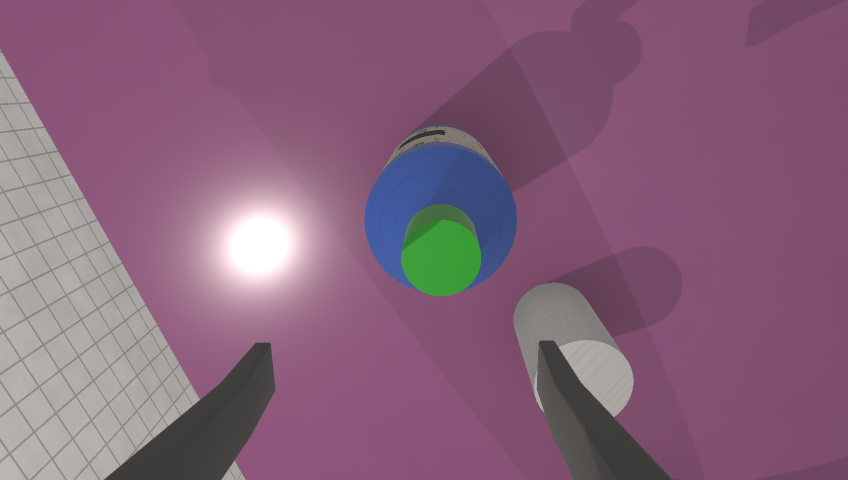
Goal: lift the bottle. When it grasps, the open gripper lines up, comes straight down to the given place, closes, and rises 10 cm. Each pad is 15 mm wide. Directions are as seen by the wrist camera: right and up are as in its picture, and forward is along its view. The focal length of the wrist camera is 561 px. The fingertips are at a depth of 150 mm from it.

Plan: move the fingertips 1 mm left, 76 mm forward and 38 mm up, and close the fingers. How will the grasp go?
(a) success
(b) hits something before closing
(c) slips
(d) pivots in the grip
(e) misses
a
